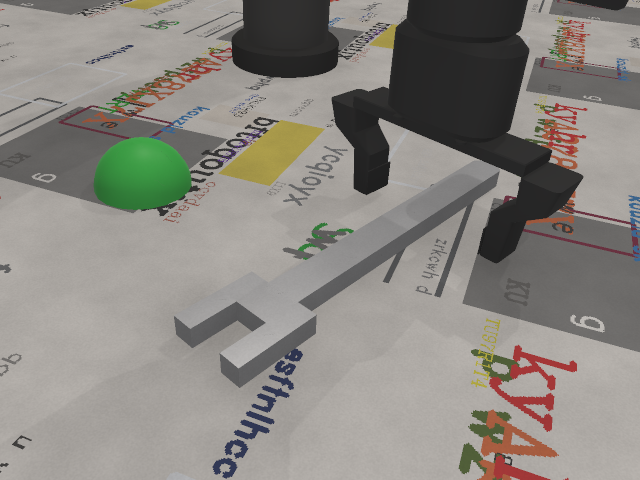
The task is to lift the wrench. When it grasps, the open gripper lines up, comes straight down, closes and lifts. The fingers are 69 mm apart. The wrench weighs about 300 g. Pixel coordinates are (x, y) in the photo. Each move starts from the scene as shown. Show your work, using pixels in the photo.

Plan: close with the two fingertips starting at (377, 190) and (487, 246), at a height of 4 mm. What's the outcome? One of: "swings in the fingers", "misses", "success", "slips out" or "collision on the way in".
Way in: clear.
The fingers overlap it by 6 mm from their tips.
Width at the pads: 16 mm
Once gripped, the pads press on it head-on.
Weight: about 300 g
Center of mass: (366, 248), 46 mm horizontally from the middle of where it's gripped
The pads can hold that.
Answer: success

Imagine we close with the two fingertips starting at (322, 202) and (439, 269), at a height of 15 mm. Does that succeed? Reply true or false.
Way in: clear.
Between the pads: nothing. They close 5 mm short of it.
Answer: false

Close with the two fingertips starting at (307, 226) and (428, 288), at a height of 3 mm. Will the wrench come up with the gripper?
Way in: clear.
The fingers overlap it by 7 mm from their tips.
Width at the pads: 17 mm
Once gripped, the pads press on it head-on.
Weight: about 300 g
Center of mass: (366, 248), 2 mm horizontally from the middle of where it's gripped
The pads can hold that.
Answer: Yes
